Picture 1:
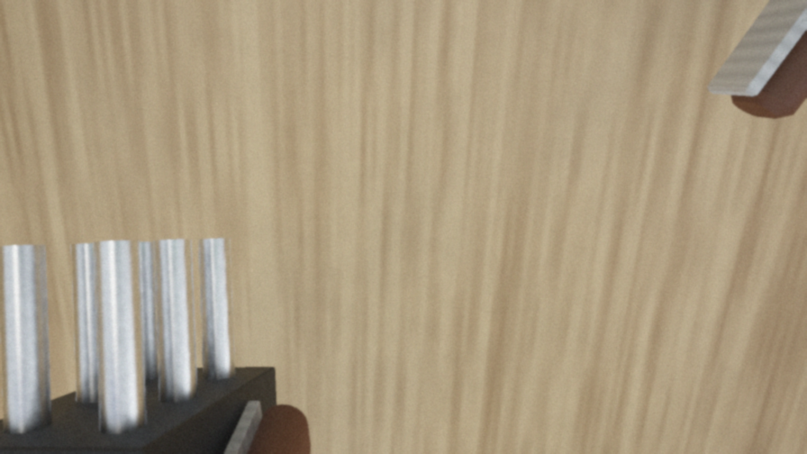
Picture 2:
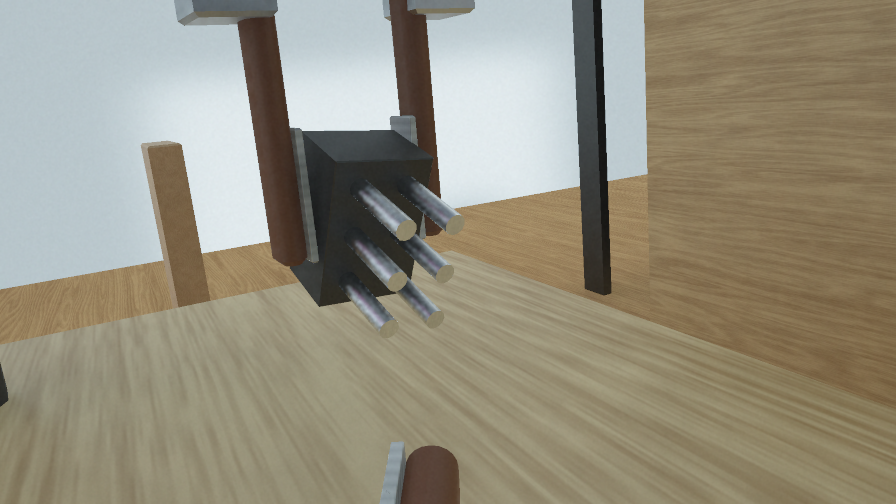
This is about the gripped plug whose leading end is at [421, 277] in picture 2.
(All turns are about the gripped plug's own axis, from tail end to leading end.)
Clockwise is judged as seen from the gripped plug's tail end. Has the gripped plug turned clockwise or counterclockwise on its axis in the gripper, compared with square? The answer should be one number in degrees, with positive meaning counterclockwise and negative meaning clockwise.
5.8
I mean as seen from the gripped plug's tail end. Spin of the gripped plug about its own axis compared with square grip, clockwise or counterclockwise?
counterclockwise
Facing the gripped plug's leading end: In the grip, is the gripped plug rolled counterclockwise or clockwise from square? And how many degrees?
clockwise, 5.8°
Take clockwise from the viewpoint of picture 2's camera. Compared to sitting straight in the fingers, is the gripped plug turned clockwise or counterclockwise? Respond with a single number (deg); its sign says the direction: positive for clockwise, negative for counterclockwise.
5.8
